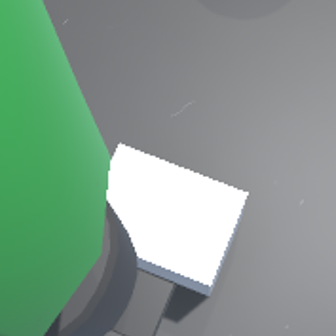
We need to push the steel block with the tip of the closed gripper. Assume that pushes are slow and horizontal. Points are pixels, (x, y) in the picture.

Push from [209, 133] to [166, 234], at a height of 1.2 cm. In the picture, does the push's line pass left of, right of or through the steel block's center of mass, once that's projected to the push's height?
Through it

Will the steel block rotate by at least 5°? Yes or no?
No
